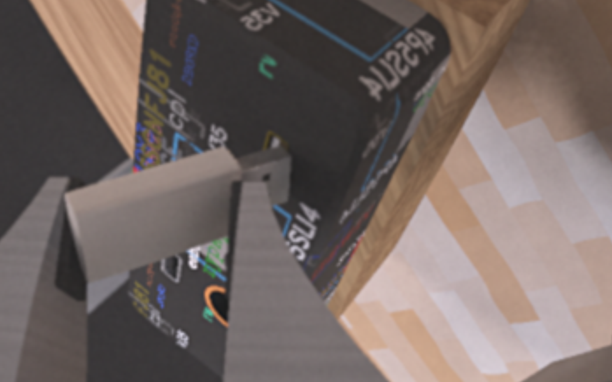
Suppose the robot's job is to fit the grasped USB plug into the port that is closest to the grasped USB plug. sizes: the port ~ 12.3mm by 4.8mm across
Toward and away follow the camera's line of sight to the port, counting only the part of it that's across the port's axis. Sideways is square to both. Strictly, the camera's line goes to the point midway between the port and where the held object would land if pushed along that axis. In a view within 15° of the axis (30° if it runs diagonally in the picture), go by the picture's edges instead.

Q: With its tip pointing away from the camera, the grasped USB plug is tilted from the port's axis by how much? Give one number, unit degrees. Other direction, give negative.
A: -11

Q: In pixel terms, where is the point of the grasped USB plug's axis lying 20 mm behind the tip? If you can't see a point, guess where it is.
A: [196, 202]

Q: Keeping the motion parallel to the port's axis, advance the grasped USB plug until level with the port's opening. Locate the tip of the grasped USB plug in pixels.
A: [288, 170]

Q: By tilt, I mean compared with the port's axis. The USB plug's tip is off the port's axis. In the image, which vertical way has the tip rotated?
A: Down

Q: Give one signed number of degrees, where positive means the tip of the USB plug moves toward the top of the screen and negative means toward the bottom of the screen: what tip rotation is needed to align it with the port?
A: 22

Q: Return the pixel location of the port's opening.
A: [273, 158]

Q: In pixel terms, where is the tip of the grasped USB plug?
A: [284, 173]

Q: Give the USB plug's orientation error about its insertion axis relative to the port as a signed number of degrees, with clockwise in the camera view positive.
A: -14°

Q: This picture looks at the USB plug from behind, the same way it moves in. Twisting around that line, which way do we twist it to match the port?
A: Clockwise.

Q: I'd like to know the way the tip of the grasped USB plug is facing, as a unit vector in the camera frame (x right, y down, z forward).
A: [0.83, -0.24, 0.51]

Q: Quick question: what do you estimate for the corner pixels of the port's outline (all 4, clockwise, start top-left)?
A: [269, 132], [288, 145], [276, 183], [259, 170]

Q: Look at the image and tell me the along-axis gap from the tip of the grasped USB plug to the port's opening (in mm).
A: 1.3 mm

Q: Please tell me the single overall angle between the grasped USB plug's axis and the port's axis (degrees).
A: 24°
